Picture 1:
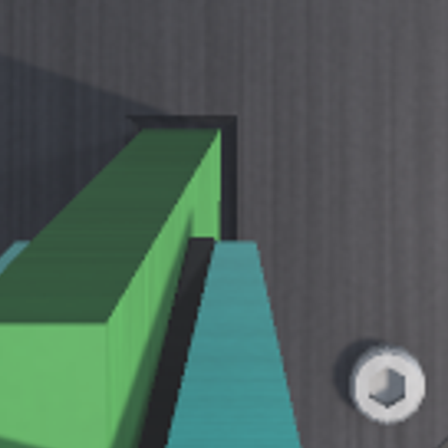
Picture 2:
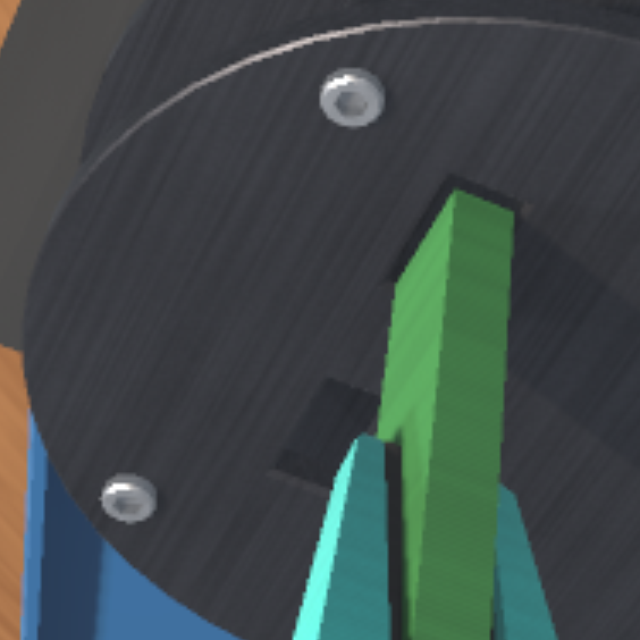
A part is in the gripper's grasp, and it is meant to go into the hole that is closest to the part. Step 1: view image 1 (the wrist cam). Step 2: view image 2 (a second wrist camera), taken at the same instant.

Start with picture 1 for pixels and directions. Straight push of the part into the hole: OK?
Yes. It's lined up and straight, so push it straight in.
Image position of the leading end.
[180, 219]
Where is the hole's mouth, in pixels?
[180, 221]
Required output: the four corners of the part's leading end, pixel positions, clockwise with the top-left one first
[141, 130], [220, 130], [219, 307], [140, 307]
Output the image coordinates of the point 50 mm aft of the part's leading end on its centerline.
[100, 366]
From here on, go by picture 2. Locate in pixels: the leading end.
[454, 249]
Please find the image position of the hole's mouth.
[455, 246]
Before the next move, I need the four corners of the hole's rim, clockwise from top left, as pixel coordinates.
[452, 178], [524, 207], [457, 312], [387, 285]
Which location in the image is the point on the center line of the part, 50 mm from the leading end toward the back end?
[419, 621]
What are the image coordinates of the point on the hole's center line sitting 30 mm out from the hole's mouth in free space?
[436, 449]
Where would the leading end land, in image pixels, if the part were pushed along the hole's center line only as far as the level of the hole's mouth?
[454, 248]
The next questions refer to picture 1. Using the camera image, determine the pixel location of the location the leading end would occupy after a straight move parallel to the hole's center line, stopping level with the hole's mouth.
[180, 218]
